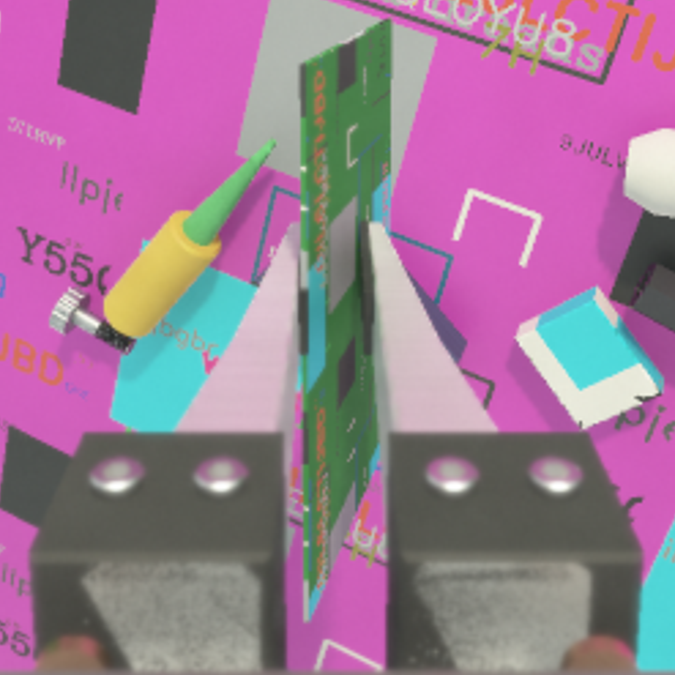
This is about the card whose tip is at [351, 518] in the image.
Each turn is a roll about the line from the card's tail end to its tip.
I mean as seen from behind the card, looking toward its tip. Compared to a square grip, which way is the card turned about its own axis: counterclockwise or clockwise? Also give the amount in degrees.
Clockwise, 15.5°

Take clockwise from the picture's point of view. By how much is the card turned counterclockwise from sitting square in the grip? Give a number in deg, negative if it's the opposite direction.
-15.5

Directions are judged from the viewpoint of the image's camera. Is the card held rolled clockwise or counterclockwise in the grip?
Clockwise
